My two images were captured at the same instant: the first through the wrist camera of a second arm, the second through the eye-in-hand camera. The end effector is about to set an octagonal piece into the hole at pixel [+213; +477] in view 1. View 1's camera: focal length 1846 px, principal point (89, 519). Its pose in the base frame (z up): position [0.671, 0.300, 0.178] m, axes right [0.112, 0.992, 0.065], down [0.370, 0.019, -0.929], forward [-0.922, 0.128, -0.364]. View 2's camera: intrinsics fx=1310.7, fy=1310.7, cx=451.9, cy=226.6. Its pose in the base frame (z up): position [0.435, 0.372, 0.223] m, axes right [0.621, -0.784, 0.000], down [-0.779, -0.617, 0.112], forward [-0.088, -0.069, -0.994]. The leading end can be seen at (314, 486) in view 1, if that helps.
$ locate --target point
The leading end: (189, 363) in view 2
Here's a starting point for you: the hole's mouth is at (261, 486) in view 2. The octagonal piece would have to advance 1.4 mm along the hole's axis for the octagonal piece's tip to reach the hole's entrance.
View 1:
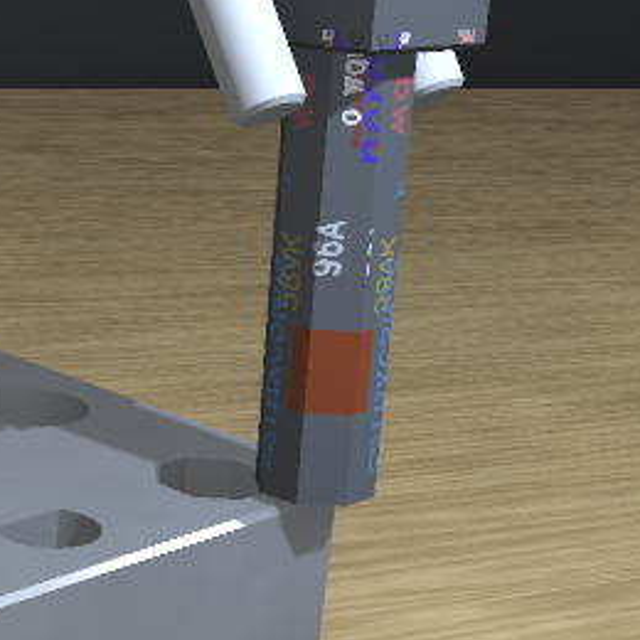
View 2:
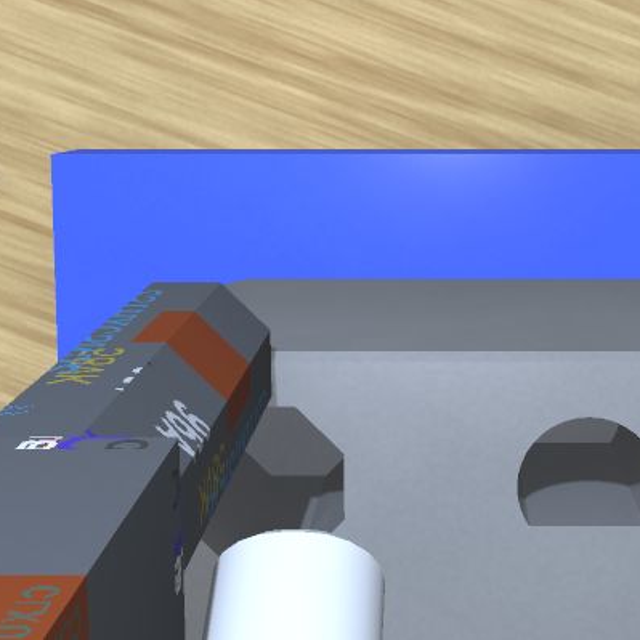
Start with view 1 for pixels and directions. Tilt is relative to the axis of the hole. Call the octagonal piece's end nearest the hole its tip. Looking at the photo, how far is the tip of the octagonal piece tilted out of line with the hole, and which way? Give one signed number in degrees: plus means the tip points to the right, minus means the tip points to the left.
2°
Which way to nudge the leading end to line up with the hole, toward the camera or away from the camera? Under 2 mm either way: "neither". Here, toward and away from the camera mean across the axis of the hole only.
Away
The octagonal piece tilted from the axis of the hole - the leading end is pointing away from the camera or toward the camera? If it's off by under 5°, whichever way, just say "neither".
neither
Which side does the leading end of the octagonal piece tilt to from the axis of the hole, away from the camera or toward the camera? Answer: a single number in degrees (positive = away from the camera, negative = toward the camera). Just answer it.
-1
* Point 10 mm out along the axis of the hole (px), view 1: (218, 421)
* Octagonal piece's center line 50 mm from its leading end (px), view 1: (339, 184)
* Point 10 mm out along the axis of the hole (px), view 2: (248, 514)
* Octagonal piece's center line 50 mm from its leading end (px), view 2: (60, 525)
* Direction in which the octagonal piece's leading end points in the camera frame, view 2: [0.00, -0.15, 0.99]
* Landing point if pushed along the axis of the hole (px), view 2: (191, 360)
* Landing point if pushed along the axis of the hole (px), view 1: (313, 494)
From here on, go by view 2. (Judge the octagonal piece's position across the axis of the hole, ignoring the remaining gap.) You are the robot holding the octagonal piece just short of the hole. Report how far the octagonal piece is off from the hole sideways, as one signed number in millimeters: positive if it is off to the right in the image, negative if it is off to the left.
-8.0 mm
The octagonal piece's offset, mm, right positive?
-8.0 mm
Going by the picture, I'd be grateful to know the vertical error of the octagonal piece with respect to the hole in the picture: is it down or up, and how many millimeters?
Up, 15.2 mm
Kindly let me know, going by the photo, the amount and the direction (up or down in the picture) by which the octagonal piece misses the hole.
Up, 15.2 mm
